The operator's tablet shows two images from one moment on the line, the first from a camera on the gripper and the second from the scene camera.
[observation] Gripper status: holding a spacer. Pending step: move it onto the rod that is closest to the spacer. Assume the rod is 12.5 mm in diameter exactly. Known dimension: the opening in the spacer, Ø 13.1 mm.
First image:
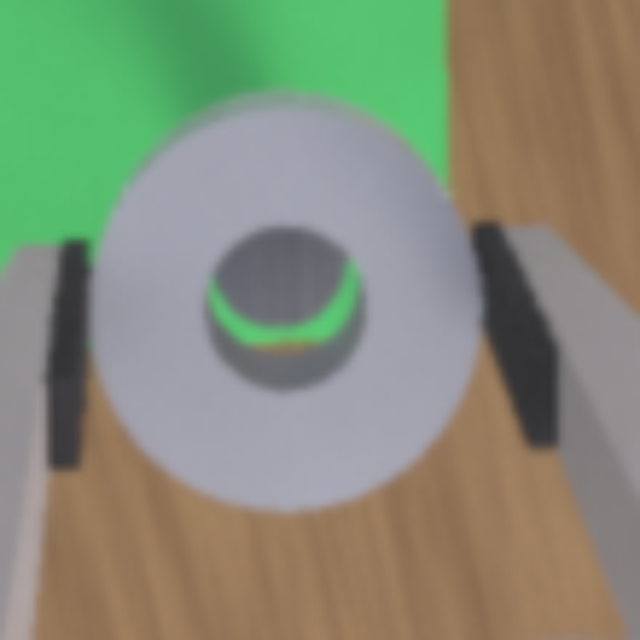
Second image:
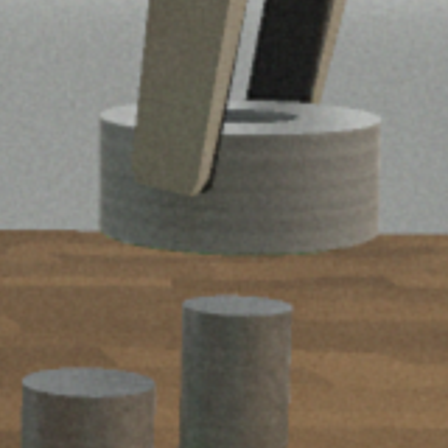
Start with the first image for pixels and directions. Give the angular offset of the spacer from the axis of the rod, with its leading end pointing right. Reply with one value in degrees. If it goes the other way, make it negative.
2
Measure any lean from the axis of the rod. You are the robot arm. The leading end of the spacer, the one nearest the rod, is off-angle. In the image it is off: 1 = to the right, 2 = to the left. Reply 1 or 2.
1
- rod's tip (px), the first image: (279, 259)
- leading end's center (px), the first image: (283, 275)
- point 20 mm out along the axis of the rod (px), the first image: (291, 307)
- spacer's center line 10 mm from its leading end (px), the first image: (285, 300)
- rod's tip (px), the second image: (237, 305)
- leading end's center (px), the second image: (237, 230)
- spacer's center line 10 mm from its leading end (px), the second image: (239, 143)
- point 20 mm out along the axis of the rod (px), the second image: (243, 130)
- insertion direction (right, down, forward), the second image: [-0.02, 0.99, 0.11]
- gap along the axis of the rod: 8.6 mm
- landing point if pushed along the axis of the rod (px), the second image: (235, 305)
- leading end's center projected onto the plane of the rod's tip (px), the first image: (278, 256)
